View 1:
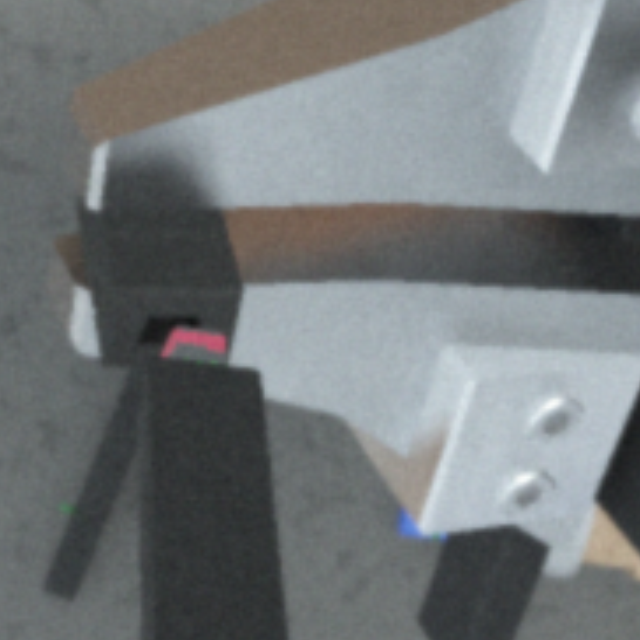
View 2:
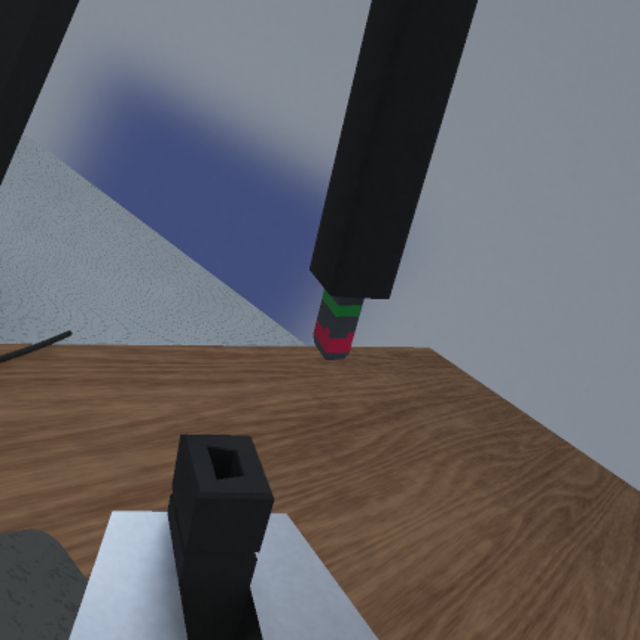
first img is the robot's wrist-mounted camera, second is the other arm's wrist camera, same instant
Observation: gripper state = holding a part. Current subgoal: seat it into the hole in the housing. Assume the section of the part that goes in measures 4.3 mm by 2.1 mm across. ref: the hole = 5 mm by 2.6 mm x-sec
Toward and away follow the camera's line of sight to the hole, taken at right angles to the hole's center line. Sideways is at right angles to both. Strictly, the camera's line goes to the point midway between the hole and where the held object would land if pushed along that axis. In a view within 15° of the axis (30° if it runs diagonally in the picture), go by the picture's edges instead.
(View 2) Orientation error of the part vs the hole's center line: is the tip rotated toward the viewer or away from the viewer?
Toward
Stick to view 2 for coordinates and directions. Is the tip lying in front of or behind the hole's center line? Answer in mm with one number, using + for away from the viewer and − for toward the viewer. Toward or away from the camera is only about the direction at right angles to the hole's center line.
+4
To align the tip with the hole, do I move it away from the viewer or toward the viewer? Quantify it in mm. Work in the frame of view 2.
4 mm toward
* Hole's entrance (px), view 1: (172, 332)
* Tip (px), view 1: (195, 339)
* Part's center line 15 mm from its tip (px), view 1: (203, 474)
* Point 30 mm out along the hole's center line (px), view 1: (230, 601)
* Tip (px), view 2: (329, 352)
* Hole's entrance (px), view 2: (225, 462)
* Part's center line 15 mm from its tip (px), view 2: (376, 174)
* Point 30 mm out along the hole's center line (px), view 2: (297, 135)
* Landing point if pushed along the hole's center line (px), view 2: (298, 457)
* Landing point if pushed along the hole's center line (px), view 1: (174, 246)
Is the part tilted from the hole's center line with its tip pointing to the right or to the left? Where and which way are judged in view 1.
Right
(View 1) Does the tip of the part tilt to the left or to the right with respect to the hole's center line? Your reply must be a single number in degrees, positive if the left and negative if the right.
-5
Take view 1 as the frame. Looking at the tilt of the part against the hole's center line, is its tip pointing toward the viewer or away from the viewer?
Away
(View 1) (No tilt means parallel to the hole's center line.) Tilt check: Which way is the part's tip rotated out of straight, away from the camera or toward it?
The tip is rotated 3° away from the camera.
